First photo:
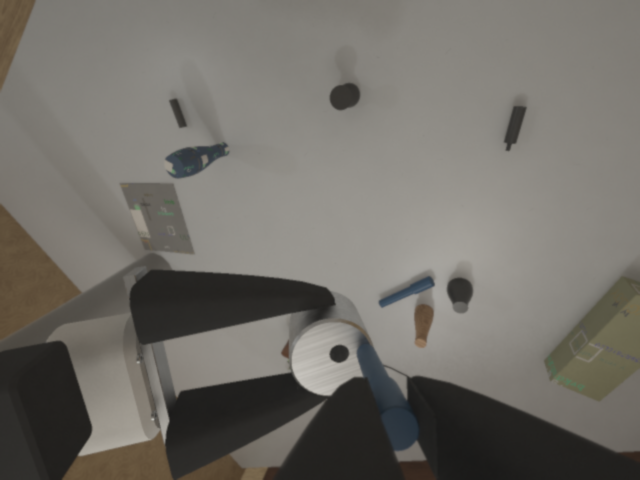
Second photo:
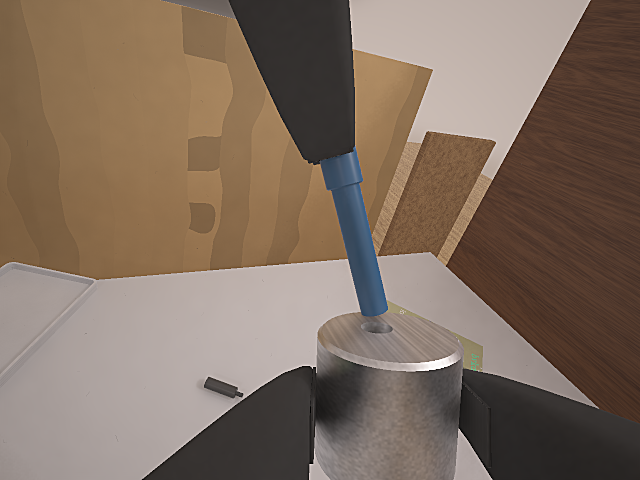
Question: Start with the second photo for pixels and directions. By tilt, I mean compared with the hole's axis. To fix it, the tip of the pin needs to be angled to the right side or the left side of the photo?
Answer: It needs to be angled to the left side.

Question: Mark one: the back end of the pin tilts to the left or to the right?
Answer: left

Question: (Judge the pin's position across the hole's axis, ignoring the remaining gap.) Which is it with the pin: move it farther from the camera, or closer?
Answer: Move it closer to the camera, 14.4 mm.

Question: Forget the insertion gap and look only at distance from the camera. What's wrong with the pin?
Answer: Too far from the camera.

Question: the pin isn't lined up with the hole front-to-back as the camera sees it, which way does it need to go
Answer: forward, toward the camera

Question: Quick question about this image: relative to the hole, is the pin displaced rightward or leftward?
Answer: It's displaced leftward.

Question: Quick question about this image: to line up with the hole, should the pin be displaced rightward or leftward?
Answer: It should be displaced rightward.

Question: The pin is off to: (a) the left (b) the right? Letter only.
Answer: a

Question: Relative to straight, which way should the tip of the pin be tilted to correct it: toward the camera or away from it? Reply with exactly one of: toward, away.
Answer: toward
